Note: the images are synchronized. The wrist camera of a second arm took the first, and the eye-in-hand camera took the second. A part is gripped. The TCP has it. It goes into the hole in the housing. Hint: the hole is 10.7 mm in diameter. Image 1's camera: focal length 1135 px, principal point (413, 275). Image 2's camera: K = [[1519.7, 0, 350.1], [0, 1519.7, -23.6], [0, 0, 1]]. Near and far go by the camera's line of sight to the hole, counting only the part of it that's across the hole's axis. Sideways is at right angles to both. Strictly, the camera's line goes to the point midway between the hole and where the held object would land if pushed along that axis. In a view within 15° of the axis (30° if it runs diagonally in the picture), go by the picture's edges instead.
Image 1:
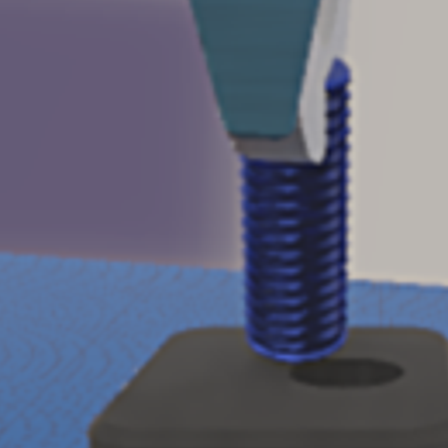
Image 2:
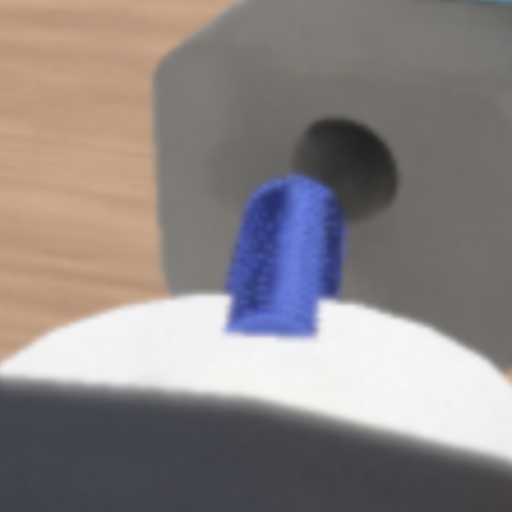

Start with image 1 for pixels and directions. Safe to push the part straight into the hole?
Not yet. Tilt the part's back end 18° to the far side, pivoting on its tip. Shift the part 4.7 mm right and 4.6 mm to the near side. Then guide it straight in.
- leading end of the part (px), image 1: (296, 336)
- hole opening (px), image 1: (346, 372)
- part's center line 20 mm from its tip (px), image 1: (295, 143)
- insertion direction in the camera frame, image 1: [0.00, 0.98, 0.18]
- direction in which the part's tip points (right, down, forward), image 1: [-0.04, 0.88, 0.48]
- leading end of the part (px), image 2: (294, 223)
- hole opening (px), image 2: (344, 170)
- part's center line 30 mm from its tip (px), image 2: (265, 392)
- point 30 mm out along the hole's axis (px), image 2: (204, 330)
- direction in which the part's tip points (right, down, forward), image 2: [0.04, -0.27, 0.96]
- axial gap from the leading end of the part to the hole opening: 2.4 mm
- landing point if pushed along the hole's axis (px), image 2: (303, 212)
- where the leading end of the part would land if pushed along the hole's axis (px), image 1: (297, 360)
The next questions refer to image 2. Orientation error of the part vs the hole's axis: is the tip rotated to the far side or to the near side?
far side
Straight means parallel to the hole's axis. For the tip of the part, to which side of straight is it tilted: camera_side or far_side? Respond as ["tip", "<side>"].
["tip", "far_side"]
